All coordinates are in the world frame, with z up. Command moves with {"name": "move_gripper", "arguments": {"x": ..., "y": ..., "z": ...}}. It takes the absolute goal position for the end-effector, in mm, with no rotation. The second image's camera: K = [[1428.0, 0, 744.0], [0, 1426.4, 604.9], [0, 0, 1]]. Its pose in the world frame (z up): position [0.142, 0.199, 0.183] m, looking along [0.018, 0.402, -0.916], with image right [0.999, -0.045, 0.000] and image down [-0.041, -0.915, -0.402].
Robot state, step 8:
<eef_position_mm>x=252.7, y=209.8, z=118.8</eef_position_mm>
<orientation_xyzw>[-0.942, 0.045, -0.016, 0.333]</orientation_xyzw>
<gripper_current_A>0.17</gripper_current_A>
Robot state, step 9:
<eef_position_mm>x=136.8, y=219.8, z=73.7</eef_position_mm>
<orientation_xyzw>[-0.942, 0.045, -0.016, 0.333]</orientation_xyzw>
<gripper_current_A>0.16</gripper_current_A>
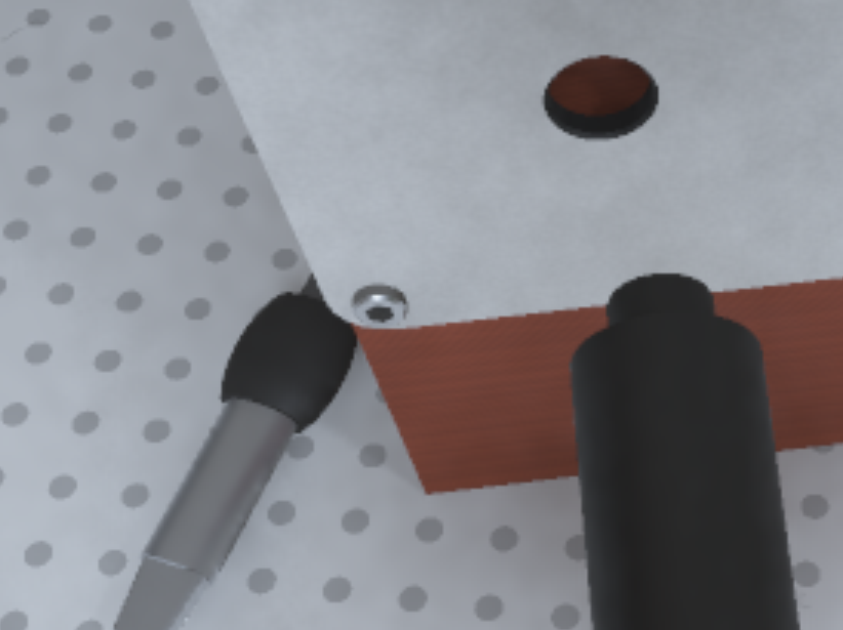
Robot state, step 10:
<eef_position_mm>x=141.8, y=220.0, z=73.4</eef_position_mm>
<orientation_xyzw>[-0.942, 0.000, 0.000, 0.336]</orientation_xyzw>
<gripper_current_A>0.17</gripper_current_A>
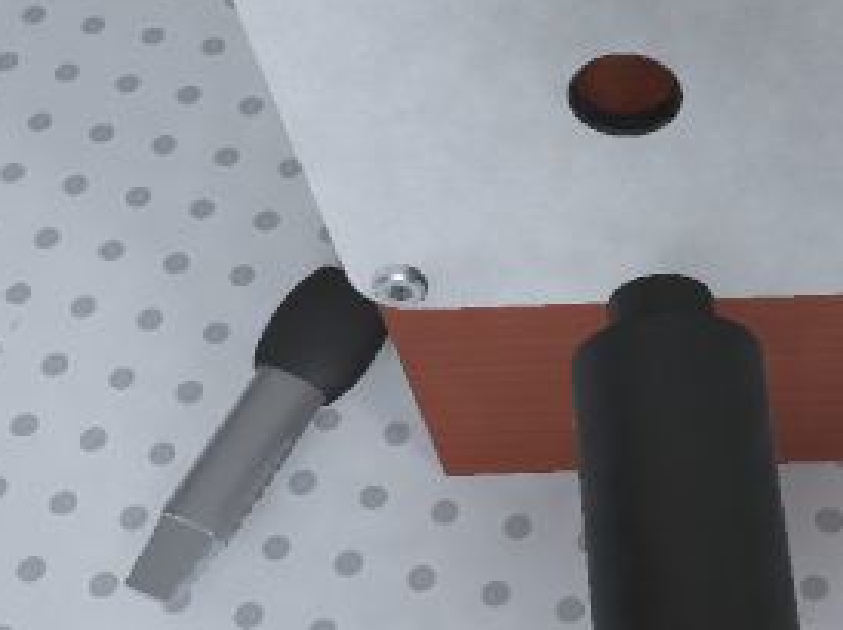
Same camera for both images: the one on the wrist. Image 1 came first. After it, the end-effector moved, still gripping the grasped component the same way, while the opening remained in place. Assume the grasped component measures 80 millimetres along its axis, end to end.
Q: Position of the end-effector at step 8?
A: x=252.7, y=209.8, z=118.8
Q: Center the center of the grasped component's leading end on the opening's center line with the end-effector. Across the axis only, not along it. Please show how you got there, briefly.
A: Now at x=141.8, y=220.0, z=73.4
Move by x=-2.7, y=0.0, z=-0.3
x: 141.8 - 2.7 = 139.1
y: 220.0 + 0.0 = 220.0
z: 73.4 - 0.3 = 73.1
Answer: {"name": "move_gripper", "arguments": {"x": 139.1, "y": 220.0, "z": 73.1}}
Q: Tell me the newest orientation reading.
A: [-0.942, 0.000, 0.000, 0.336]
